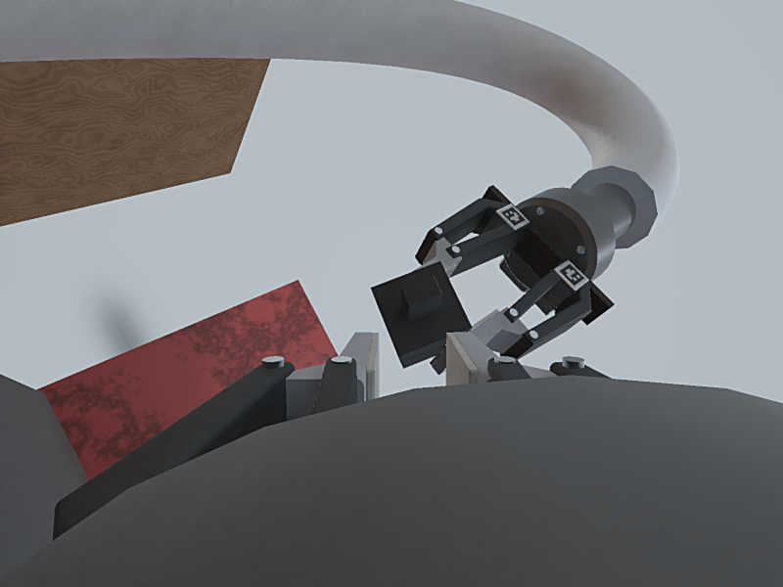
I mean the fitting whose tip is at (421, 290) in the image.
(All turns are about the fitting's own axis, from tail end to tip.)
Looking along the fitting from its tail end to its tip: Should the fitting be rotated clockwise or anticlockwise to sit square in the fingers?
clockwise
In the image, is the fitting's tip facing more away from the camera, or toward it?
toward
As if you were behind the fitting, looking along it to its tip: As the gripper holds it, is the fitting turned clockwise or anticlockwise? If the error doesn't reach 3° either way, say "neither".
anticlockwise
